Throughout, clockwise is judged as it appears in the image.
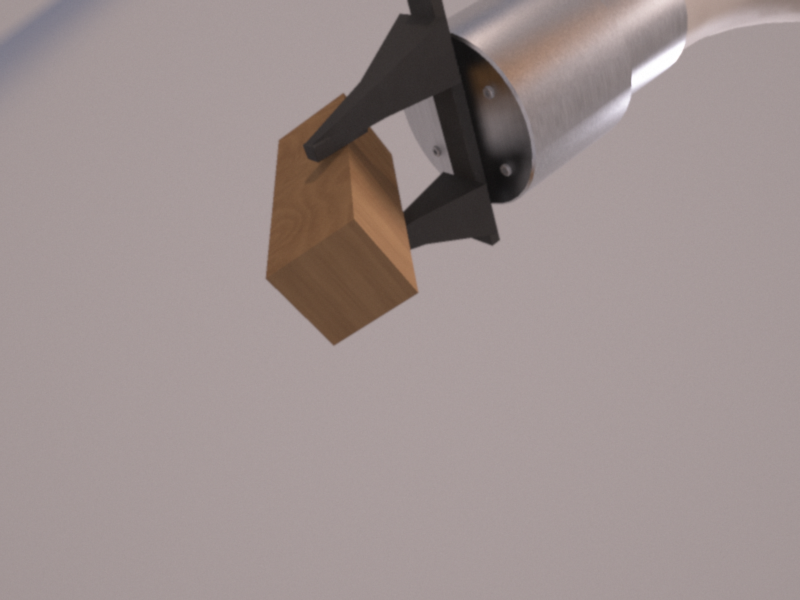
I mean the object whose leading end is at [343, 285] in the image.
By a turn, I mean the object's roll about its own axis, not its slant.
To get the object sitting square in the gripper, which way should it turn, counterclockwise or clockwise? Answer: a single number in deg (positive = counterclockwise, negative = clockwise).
-19
